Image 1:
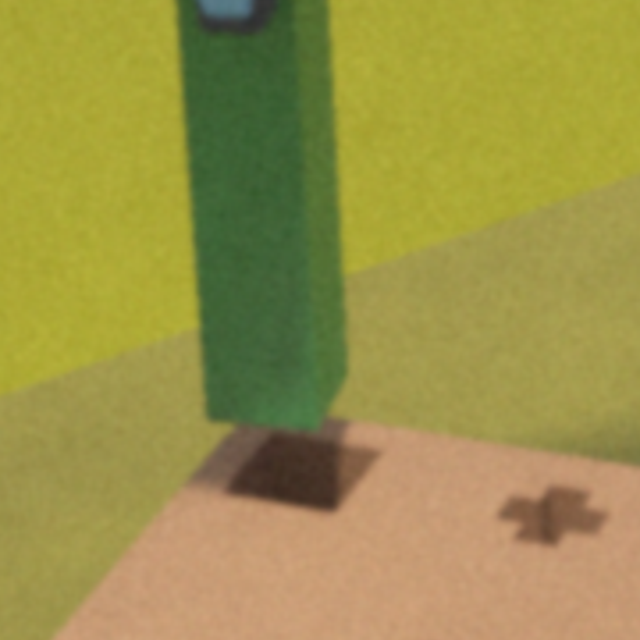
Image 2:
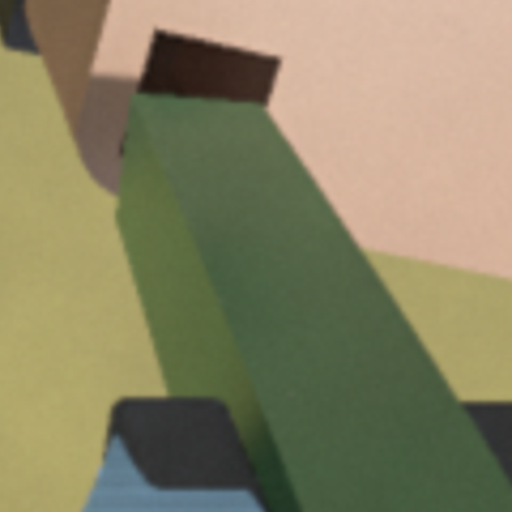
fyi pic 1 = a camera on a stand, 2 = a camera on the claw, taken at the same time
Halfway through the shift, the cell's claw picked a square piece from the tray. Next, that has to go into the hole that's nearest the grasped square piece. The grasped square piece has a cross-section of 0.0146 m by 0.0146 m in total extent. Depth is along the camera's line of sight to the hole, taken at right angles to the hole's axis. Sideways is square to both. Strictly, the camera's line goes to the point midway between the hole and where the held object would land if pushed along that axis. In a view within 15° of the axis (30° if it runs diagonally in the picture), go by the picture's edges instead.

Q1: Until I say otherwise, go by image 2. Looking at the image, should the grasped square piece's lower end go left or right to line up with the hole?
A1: right
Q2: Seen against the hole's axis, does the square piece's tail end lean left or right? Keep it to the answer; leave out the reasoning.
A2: left
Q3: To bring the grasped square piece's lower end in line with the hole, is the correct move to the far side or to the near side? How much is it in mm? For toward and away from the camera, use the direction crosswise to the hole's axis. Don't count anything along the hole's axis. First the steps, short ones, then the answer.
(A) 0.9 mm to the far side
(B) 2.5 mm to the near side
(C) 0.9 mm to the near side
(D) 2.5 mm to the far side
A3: Image 2: leading end at x=187, y=160, hole at x=200, y=106
Image 1: leading end at x=278, y=400, hole at x=302, y=472
Let g be the gap along the axis, d the offset away from image 2's camera, and s the offset to the right in image 2
s ≈ -4.4 mm
In image 2 it looks 4.1 mm out along the axis: 0.41 g + 0.91 d + 0.03 s = 4.1
In image 1 it looks 9.2 mm out along the axis: 0.85 g - 0.18 d - 0.5 s = 9.2
Solving: g = 8.4 mm, d = 0.9 mm
Final answer: C
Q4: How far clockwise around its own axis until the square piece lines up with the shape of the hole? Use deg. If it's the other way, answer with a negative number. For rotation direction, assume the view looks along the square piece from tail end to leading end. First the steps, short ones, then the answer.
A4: Across its leading end, its midline runs from x=126, y=156 to x=247, y=164
Matched to the hole, that would run from x=128, y=147 to x=245, y=173
So it's rolled about 9° counterclockwise
Final answer: 9
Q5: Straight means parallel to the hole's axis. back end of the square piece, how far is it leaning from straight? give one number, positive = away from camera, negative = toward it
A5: -2°
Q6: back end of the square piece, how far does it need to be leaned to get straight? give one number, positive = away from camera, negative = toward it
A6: +2°
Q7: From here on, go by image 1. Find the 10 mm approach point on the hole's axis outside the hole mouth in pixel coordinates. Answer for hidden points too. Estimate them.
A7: x=296, y=404
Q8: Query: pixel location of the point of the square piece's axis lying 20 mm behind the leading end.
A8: x=269, y=258
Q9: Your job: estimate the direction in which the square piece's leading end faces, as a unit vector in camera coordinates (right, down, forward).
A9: [0.03, 0.89, 0.46]
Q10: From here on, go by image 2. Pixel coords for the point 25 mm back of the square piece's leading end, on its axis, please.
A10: x=235, y=261
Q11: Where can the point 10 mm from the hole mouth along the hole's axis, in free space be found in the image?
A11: x=221, y=138
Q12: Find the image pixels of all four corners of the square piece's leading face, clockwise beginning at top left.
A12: x=134, y=96, x=256, y=106, x=237, y=220, x=119, y=213
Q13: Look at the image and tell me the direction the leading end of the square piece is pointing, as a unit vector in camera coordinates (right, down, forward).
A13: [-0.02, -0.47, 0.88]
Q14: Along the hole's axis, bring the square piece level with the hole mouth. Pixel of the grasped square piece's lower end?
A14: x=171, y=132
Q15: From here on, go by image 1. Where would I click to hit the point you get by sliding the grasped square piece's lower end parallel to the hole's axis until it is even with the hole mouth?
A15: x=283, y=457
